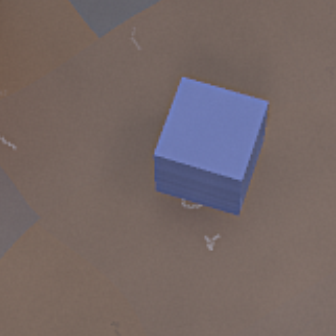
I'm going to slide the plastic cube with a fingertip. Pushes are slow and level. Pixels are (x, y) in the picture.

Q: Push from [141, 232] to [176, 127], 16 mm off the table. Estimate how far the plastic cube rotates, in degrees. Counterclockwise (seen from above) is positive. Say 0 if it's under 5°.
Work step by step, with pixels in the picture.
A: In the picture, it goes mostly up.
The center of mass is at [210, 147]. Projected to the push's height, it's at [211, 141].
The push's line passes left of the center of mass.
Pushing up, left of the center of mass, turns it clockwise.
Answer: -54
